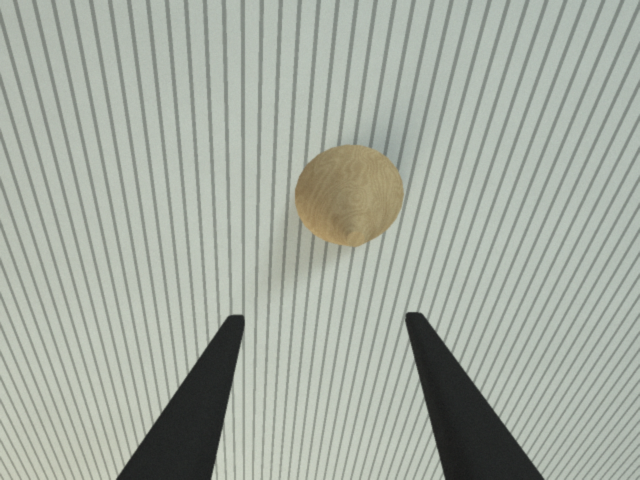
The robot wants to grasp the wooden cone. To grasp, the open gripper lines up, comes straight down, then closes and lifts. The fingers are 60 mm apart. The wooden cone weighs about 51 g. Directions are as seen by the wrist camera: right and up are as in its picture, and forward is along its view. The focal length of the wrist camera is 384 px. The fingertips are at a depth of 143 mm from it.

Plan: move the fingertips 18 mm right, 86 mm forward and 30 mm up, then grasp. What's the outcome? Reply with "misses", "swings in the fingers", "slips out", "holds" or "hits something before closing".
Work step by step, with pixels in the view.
Open fingertips: (302, 239) and (402, 237)
Their height above the table: 35 mm
Way in: clear.
The fingers overlap it by 15 mm from their tips.
They meet a corner or a slope.
That's too steep for friction to hold.
Answer: slips out

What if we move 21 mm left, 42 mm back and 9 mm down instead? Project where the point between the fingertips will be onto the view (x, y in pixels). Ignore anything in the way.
(246, 384)

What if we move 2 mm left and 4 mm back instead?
(318, 320)

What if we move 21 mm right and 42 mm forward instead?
(366, 300)

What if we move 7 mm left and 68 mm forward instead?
(310, 293)

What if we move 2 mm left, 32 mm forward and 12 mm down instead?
(318, 330)

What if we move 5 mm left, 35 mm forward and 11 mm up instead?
(314, 279)

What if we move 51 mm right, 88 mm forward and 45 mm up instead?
(407, 213)
